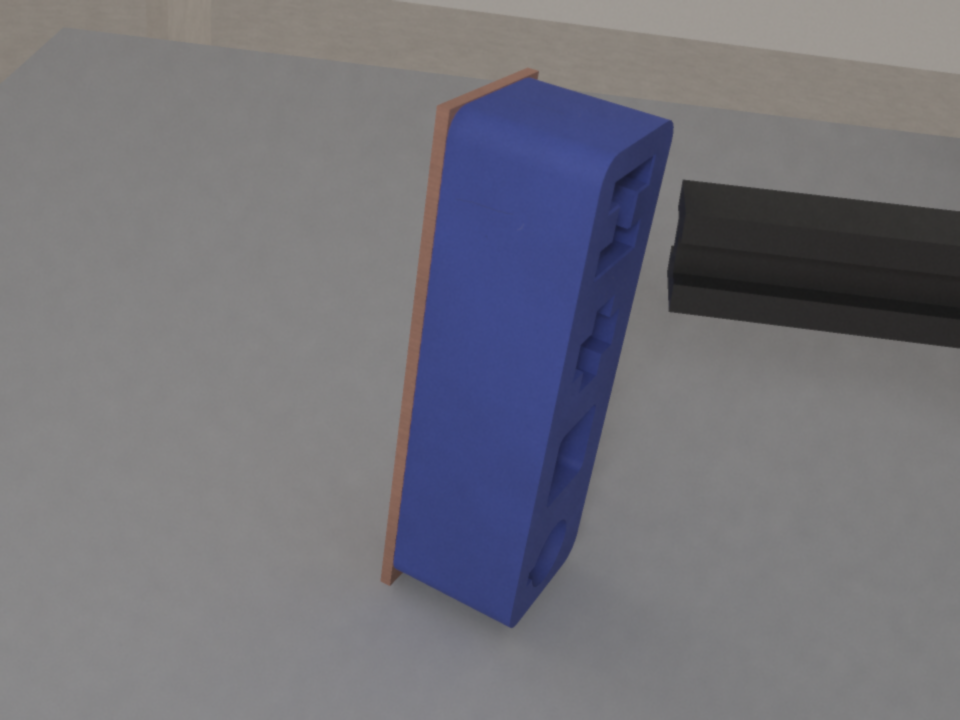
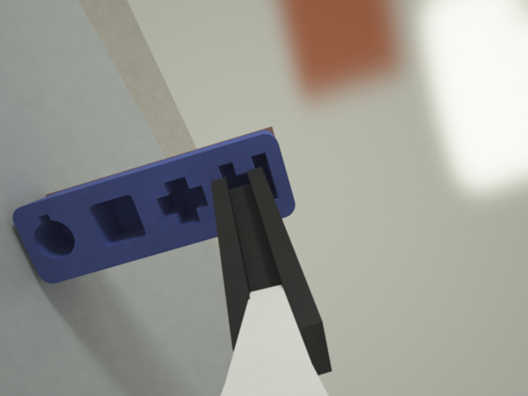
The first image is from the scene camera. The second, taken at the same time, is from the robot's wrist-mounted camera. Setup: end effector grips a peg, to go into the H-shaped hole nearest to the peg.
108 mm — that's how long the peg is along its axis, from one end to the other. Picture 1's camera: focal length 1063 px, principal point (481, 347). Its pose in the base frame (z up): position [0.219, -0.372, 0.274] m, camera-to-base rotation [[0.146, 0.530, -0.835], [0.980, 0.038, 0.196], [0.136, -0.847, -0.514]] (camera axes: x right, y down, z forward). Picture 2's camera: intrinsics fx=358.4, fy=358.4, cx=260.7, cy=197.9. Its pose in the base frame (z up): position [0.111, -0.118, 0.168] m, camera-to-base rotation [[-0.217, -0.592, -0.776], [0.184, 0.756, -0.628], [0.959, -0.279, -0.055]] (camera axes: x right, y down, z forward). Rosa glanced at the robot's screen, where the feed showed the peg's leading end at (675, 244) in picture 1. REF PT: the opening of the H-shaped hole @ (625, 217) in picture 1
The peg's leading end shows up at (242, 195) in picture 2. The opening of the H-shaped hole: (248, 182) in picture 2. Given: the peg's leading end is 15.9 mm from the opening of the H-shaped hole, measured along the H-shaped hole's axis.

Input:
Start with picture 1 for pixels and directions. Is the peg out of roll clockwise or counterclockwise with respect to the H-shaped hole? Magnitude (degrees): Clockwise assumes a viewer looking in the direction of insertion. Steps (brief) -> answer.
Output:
Across its leading end, its midline runs from (667, 290) to (684, 195)
Matched to the H-shaped hole, that would run from (667, 290) to (684, 196)
So it's rolled about 2° clockwise
Answer: 2° clockwise

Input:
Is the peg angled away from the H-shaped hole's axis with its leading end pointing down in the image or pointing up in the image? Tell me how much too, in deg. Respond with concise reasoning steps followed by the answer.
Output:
Leading end at (675, 244)
50 mm back along its center line: (848, 265)
If it were straight, that would be at (842, 302)
The difference has a component of 37.5 px up in the image
At about 3.56 px/mm, that's 37.5 / 3.56 = 10.5 mm
Its rear end leans asin(10.5 / 50) = 12° that way, so its leading end points down in the image
Answer: 12° down

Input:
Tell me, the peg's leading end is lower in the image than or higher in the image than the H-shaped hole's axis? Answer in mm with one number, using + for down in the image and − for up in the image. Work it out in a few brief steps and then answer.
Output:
Leading end at (675, 244), H-shaped hole at (625, 217)
Gap along the axis ≈ 15.9 mm
Pushed straight in, it lands at (626, 227)
Its miss has a component of 9.0 px down in the image
Scale that way ≈ 3.39 px/mm
Offset = 9.0 / 3.39 = 2.7 mm
Answer: 2.7

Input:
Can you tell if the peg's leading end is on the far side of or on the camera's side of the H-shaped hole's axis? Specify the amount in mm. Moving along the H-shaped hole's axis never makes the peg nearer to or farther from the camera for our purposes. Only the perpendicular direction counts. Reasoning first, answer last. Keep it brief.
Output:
Leading end at (675, 244), H-shaped hole at (625, 217)
Gap along the axis ≈ 15.9 mm
Pushed straight in, it lands at (626, 227)
Its miss has a component of 4.5 px away from the camera
Scale that way ≈ 0.94 px/mm
Offset = 4.5 / 0.94 = 4.8 mm
Answer: 4.8 mm to the far side

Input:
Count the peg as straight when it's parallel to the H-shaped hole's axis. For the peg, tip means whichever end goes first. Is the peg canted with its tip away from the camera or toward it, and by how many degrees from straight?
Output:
Tip toward the camera, 18°

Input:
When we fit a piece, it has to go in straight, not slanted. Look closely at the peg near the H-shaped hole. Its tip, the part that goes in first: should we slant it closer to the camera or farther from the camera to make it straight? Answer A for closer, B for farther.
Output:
B
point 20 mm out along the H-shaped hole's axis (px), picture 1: (688, 238)
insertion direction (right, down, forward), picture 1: [-0.86, -0.36, 0.36]
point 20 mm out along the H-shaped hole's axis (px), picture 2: (247, 189)
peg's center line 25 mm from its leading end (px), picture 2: (248, 219)
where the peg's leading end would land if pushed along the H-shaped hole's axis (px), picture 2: (243, 189)
